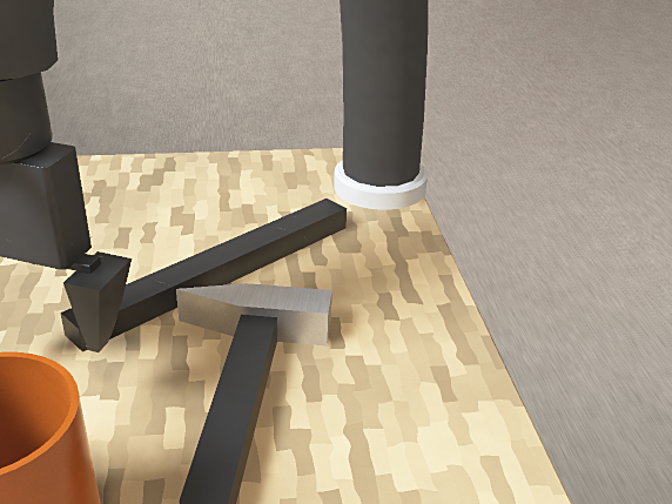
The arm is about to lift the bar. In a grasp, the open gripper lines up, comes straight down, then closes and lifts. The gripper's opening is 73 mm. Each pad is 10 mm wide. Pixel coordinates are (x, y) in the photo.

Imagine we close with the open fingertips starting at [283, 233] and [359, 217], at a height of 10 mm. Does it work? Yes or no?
No
